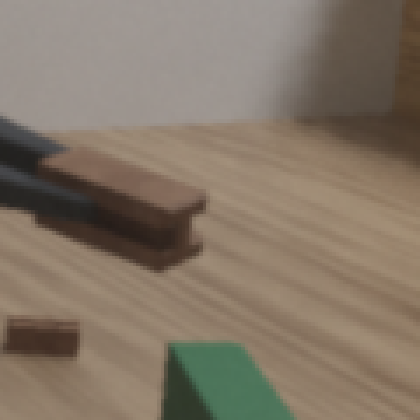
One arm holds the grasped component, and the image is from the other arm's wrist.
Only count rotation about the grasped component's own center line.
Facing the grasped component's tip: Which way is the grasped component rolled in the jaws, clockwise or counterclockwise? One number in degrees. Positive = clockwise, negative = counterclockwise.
-5

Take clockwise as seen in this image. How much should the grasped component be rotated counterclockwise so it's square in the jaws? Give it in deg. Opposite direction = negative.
-5

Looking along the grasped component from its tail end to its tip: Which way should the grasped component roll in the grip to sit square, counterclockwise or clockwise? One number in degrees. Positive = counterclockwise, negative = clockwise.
5
